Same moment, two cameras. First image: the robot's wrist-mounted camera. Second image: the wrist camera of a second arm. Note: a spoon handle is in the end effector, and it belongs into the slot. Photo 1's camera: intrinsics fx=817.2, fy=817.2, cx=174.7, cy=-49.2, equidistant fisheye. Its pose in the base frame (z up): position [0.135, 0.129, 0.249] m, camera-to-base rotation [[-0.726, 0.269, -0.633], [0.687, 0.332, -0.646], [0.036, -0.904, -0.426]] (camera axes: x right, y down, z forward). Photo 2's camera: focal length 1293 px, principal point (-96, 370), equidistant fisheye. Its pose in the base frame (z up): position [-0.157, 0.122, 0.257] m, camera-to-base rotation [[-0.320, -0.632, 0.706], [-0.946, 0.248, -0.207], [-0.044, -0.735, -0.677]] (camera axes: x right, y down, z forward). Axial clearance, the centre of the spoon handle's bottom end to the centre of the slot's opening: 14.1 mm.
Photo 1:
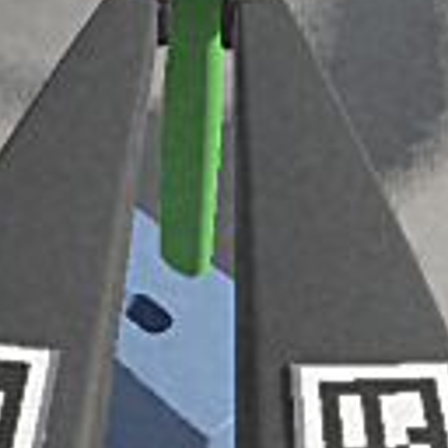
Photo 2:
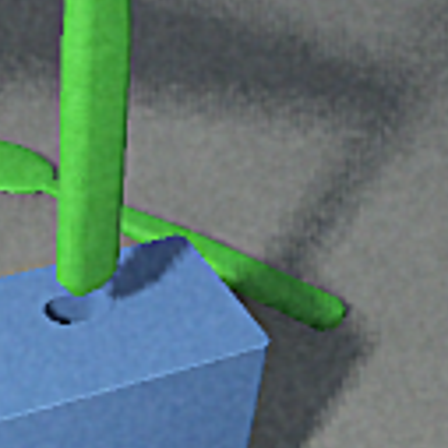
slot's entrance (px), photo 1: (146, 313)
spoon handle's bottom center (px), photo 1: (183, 268)
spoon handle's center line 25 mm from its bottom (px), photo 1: (187, 199)
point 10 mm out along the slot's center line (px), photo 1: (146, 289)
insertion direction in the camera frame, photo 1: [-0.04, 0.90, 0.43]
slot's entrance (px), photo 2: (79, 306)
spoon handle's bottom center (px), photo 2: (86, 286)
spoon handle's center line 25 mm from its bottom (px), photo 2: (91, 185)
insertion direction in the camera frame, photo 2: [0.04, 0.73, 0.68]
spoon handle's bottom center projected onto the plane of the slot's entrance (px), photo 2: (83, 337)
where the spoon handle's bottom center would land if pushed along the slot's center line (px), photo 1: (181, 302)
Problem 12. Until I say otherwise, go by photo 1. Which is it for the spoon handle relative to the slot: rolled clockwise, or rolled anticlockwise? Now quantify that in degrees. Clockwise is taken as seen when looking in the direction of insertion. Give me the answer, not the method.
12.5 degrees anticlockwise
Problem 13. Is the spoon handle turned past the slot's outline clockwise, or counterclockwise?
counterclockwise
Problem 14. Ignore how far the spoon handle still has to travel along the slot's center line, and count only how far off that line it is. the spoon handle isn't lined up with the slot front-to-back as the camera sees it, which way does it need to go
forward, toward the camera
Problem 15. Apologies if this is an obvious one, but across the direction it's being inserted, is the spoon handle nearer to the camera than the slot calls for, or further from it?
further
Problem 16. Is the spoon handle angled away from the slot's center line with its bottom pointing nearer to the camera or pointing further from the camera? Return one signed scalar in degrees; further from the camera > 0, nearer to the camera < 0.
0.5
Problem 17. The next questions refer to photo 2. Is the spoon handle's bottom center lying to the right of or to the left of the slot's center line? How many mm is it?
1 mm right
